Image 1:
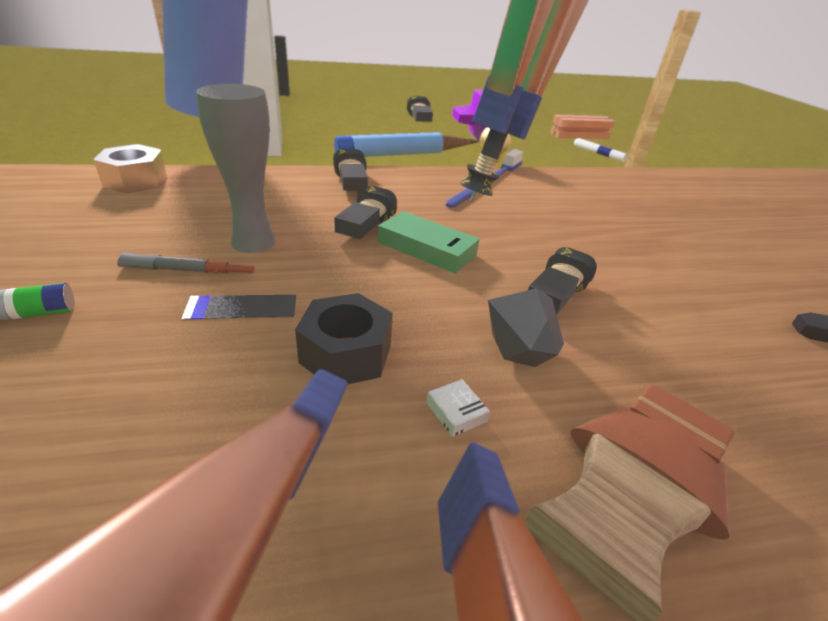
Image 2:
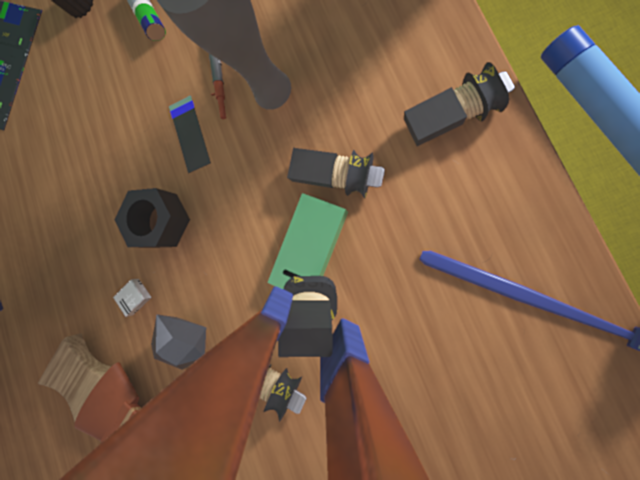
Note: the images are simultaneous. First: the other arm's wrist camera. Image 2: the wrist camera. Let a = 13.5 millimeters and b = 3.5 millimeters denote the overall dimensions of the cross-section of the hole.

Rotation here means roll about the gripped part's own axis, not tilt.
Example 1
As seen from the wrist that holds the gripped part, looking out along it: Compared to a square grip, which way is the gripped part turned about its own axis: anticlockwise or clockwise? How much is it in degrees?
27.2° anticlockwise

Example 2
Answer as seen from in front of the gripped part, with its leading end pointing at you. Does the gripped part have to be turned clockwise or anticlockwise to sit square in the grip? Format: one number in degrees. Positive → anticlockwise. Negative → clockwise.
27.2

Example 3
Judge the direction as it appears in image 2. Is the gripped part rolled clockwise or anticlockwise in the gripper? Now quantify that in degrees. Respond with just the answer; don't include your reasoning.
27.2° anticlockwise

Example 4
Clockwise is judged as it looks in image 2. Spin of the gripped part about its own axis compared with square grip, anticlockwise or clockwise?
anticlockwise
